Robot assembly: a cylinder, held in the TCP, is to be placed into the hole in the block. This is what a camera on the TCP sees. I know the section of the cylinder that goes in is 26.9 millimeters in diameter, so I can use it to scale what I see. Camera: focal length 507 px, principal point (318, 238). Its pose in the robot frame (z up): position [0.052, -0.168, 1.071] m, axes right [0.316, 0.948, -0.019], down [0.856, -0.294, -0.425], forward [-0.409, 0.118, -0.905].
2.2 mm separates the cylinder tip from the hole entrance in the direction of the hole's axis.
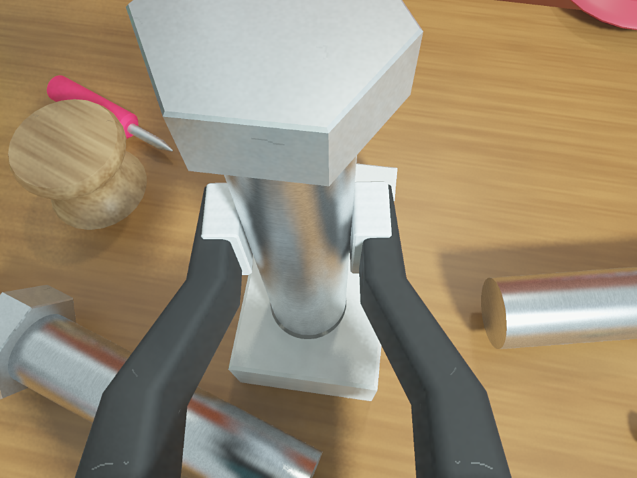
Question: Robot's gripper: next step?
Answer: It's lined up and straight, so push it straight in.
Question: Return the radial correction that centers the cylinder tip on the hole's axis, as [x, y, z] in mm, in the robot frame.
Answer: [0.3, -0.3, 0.0]
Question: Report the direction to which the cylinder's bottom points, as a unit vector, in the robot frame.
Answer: [0.00, 0.01, -1.00]
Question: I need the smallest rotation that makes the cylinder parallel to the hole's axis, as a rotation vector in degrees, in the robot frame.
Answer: [0, 0, 0]
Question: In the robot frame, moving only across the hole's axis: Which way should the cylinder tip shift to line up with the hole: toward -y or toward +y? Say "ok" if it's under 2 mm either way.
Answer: ok
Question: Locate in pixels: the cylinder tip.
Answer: (308, 298)
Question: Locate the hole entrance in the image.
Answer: (308, 301)
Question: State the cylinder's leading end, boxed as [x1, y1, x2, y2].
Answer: [271, 264, 345, 335]
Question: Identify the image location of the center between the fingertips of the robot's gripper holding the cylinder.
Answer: (299, 206)
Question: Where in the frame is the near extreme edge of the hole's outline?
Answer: (312, 338)
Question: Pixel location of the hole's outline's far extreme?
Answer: (304, 266)
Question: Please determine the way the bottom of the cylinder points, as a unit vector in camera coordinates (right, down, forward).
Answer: [0.03, 0.42, 0.91]
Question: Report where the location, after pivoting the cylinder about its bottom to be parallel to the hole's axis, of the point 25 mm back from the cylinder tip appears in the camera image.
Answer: (305, 273)
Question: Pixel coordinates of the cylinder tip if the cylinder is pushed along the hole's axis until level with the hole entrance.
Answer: (308, 300)
